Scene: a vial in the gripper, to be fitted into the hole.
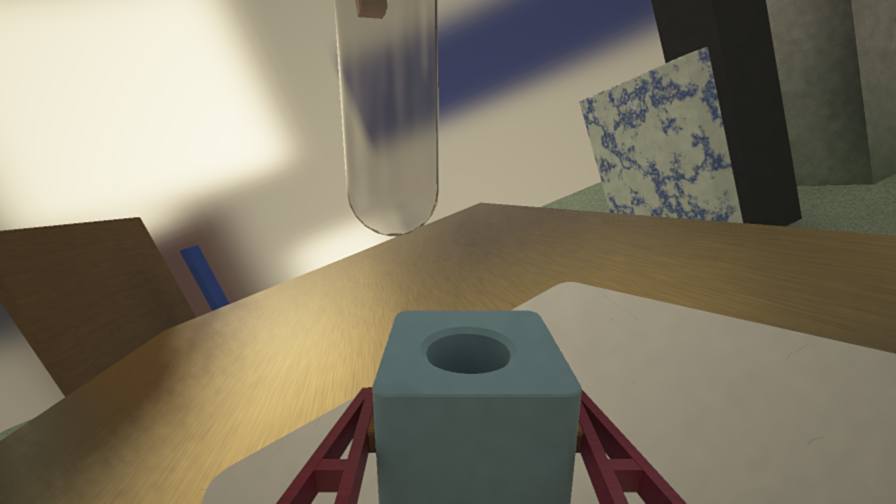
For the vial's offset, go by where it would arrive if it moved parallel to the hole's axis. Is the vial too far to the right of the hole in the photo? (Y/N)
N
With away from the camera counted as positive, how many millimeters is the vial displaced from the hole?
0.8 mm
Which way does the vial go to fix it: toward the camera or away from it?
Toward the camera, 0.8 mm.
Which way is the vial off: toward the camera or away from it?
Away from the camera, 0.8 mm.
